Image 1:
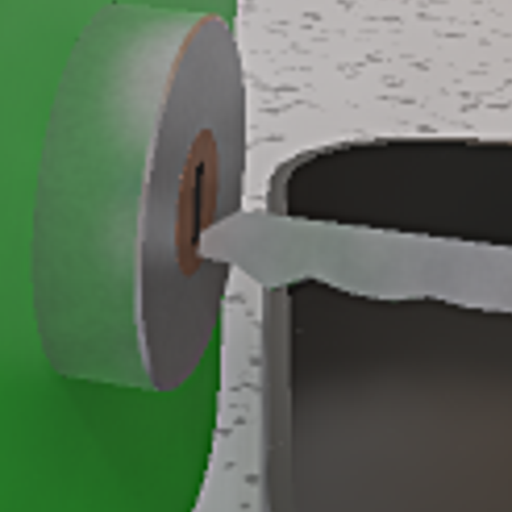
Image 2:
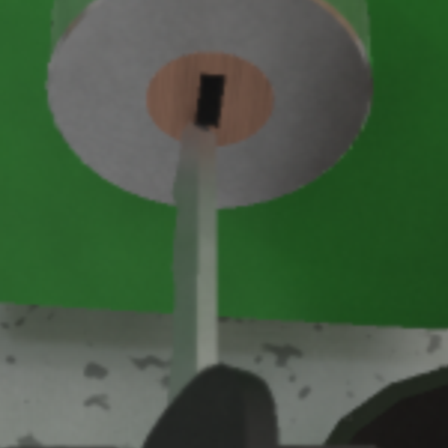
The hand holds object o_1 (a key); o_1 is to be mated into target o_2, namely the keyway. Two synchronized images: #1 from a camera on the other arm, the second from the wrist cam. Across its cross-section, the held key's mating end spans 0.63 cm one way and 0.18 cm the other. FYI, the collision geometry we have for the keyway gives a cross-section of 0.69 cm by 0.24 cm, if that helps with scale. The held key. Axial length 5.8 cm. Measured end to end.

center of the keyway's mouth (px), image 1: (197, 202)
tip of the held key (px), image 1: (202, 244)
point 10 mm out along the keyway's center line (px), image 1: (314, 218)
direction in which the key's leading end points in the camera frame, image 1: [-0.95, -0.09, 0.31]
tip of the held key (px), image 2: (193, 130)
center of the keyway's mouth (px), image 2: (210, 100)
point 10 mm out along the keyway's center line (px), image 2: (209, 178)
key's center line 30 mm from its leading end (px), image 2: (190, 382)
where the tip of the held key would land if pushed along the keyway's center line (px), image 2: (193, 123)
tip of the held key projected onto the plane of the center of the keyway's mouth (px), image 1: (191, 243)

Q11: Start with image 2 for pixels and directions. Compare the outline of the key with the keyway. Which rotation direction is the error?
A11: Clockwise

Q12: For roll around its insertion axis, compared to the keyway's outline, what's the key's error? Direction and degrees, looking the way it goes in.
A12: Clockwise 21°

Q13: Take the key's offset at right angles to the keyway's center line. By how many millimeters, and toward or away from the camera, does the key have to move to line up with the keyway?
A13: 3.0 mm toward the camera.

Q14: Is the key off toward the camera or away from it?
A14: away
